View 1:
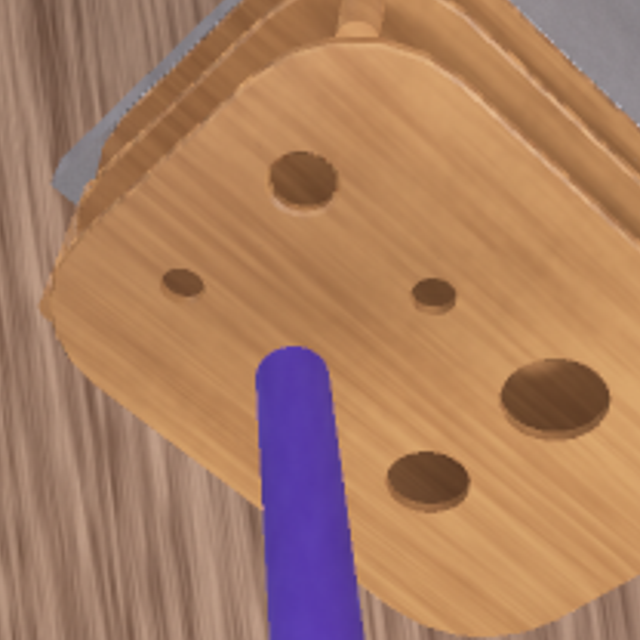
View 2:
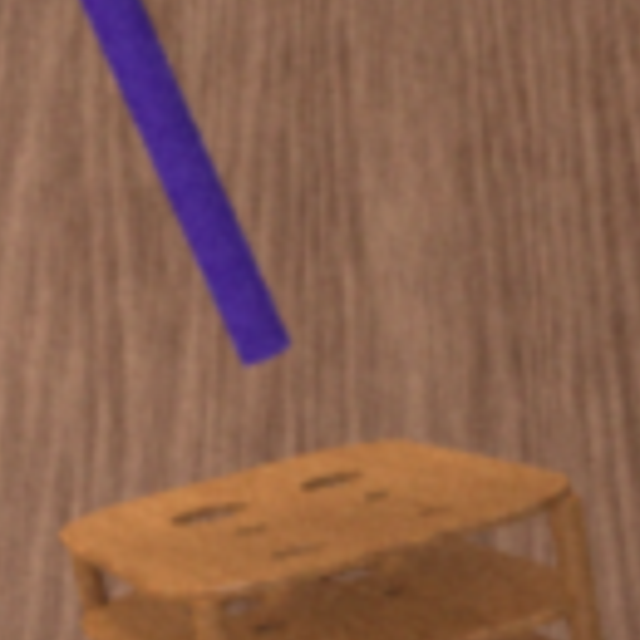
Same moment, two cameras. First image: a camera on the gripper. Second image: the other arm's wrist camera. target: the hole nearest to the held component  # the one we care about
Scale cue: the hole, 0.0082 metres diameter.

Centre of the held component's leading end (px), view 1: (292, 378)
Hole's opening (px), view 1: (302, 185)
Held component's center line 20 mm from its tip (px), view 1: (302, 488)
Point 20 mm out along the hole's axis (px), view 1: (283, 285)
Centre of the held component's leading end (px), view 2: (267, 354)
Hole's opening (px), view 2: (298, 548)
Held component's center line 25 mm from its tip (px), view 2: (197, 197)
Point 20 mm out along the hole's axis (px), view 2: (271, 417)
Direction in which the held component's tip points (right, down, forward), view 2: [0.42, 0.87, 0.26]
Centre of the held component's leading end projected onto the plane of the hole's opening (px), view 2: (304, 538)
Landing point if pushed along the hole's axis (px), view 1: (318, 227)
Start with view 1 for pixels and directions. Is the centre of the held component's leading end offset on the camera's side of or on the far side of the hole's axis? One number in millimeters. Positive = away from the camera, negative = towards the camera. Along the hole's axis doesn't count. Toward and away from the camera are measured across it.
+5.7
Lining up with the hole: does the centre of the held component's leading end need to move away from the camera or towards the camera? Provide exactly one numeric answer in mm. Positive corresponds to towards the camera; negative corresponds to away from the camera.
+5.7
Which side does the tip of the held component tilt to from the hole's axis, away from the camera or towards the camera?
Away
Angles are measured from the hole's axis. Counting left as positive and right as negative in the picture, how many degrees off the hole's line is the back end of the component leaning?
-7.8°
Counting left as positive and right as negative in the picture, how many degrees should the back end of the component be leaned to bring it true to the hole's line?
7.8°
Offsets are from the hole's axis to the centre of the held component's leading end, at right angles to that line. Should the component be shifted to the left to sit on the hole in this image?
Yes
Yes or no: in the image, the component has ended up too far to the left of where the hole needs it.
No
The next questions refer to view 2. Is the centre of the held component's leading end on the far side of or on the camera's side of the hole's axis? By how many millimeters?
6.2 mm to the far side
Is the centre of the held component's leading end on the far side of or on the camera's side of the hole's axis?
Far side
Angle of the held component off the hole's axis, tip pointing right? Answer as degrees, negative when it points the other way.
+12.2
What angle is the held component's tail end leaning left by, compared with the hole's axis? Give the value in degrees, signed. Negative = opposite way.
+12.2
